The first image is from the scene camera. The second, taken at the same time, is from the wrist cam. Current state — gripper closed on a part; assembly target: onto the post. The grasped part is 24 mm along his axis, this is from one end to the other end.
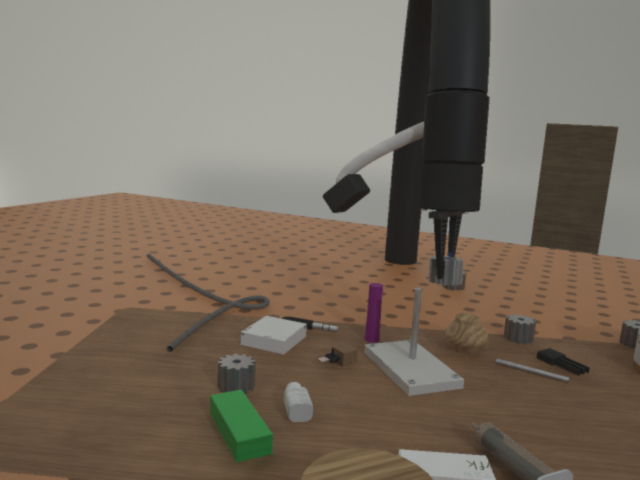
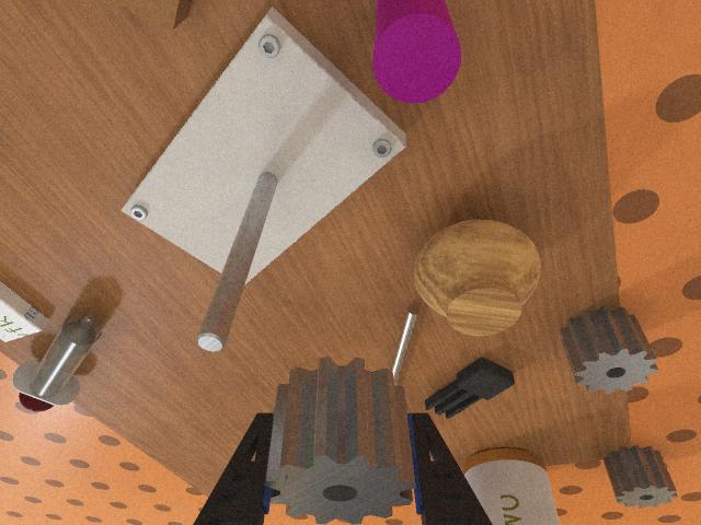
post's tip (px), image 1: (418, 288)
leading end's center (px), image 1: (445, 282)
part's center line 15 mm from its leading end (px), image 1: (446, 267)
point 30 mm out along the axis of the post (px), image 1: (421, 257)
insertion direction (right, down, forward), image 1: [-0.05, 0.98, 0.21]
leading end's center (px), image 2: (340, 397)
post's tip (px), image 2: (210, 344)
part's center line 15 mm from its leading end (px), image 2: (340, 454)
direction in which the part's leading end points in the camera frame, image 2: [0.00, -0.63, 0.77]
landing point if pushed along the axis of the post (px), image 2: (341, 392)
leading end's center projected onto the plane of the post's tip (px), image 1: (444, 283)

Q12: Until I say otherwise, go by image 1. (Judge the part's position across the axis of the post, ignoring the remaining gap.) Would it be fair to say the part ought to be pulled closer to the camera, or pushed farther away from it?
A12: pulled

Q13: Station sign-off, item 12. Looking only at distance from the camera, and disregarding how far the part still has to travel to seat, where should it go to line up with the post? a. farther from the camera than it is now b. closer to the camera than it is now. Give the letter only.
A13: b

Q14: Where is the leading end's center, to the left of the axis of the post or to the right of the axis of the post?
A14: right

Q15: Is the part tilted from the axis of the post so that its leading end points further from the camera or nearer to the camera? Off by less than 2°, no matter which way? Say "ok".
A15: nearer

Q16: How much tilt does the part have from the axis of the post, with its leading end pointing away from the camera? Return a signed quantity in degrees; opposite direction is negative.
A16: -4.9

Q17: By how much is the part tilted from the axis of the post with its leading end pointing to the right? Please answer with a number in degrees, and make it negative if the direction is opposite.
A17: 1.6
